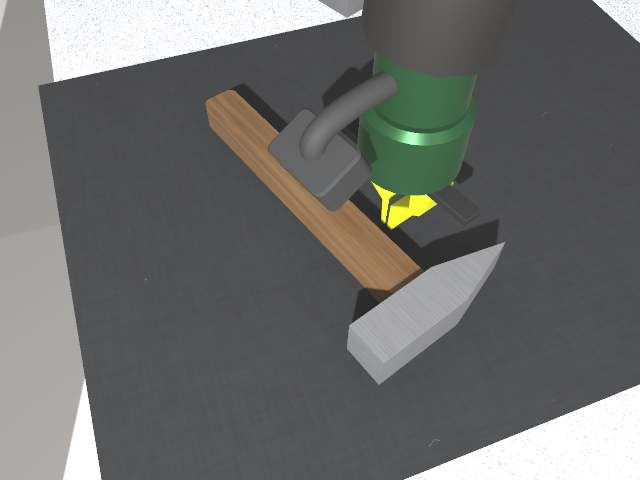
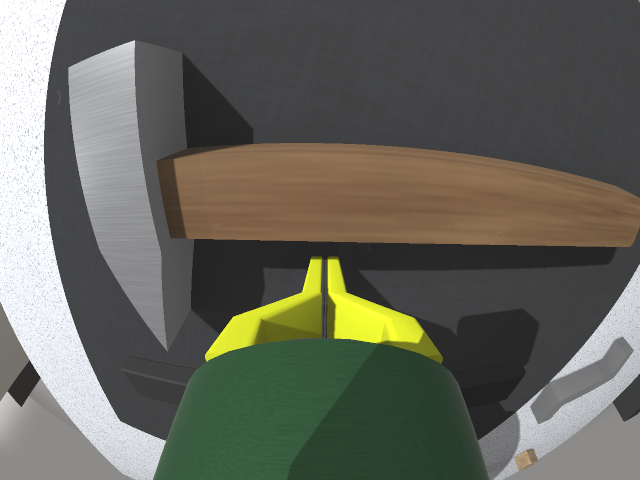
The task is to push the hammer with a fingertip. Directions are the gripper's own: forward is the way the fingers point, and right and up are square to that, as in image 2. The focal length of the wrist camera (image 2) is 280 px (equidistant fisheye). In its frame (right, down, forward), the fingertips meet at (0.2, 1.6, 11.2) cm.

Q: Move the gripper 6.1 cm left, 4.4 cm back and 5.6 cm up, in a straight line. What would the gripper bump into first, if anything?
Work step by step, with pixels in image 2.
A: Path of the gripper's tip: (324, 280) to (74, 181)
Height above the table: 0.8 cm to 5.2 cm
After 2.5 cm, a finger hits the hammer at (290, 239).
Answer: The hammer
